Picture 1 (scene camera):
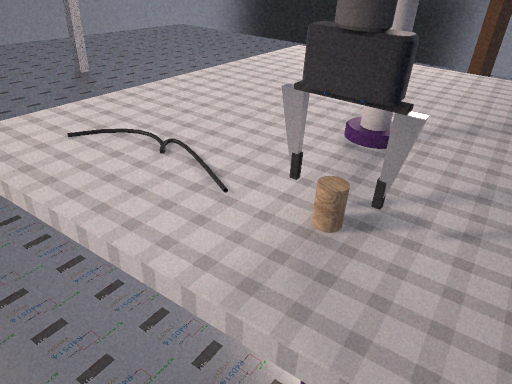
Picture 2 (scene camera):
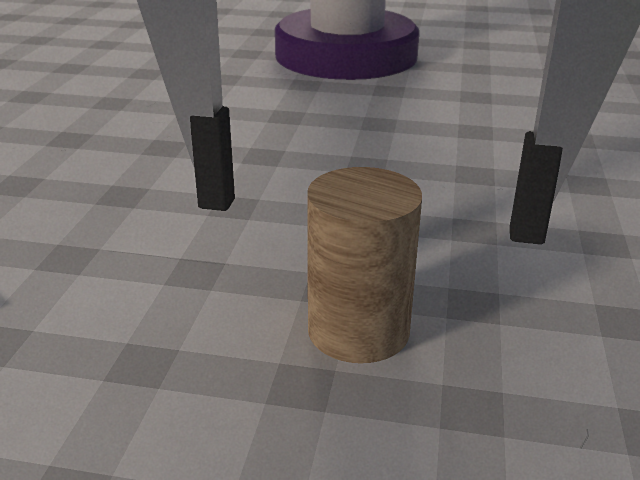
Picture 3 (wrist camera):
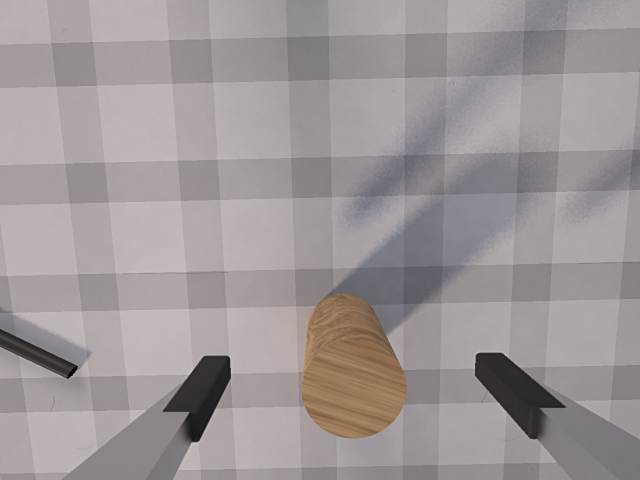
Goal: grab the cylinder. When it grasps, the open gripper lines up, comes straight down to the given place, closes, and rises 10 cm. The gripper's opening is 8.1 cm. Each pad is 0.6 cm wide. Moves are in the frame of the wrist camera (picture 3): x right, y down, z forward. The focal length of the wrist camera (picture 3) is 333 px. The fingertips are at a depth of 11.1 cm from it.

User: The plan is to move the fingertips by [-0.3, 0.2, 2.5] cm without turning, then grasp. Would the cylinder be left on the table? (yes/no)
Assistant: no
